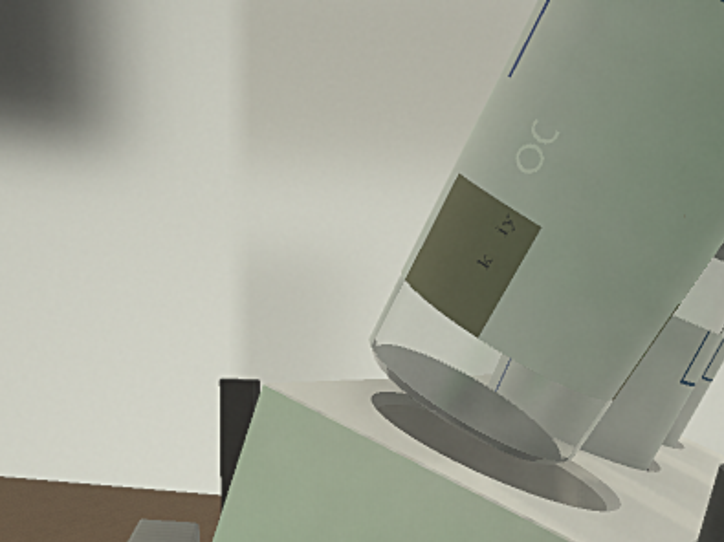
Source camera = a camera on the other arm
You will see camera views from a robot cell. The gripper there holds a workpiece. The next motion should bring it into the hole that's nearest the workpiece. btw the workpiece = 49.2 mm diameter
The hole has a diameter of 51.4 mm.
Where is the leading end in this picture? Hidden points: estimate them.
(468, 402)

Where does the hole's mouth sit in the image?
(496, 447)

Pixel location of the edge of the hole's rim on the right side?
(611, 498)

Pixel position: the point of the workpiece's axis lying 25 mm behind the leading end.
(536, 287)

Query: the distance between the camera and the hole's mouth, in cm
18.5 cm

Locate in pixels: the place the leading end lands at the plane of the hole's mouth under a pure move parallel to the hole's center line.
(458, 425)

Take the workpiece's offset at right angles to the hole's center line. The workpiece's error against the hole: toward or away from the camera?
Away

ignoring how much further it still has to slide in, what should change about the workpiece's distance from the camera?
make it closer

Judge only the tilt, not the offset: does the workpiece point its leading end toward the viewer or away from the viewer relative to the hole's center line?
Away

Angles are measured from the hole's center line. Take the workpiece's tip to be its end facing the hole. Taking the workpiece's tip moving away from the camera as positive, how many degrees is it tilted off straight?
4°

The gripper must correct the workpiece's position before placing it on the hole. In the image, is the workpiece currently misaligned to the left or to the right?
To the left

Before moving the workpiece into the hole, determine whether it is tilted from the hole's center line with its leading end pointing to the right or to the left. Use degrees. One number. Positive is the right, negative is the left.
-7

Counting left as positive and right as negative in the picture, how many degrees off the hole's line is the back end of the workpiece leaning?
-7°

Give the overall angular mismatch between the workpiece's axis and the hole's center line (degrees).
8°
